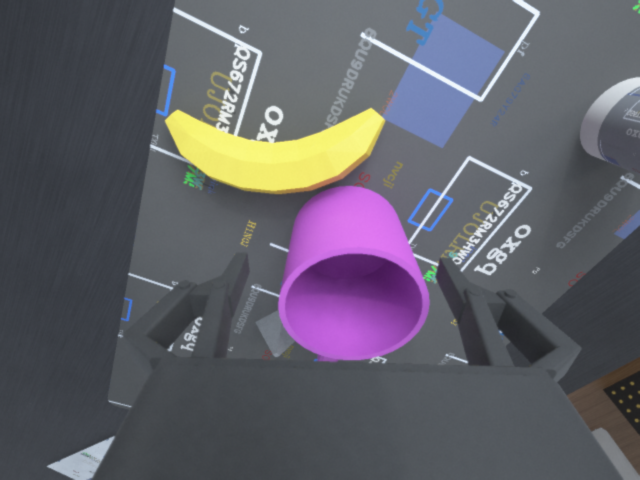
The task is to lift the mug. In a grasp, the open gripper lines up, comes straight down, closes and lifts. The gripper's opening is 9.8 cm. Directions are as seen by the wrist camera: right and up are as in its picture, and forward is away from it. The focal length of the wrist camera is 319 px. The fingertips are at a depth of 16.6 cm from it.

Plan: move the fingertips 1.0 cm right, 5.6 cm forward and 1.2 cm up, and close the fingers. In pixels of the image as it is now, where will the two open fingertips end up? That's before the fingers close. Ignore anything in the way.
(280, 239) and (421, 242)

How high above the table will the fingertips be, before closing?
1.6 cm

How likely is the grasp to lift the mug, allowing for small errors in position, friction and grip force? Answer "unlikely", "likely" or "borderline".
likely
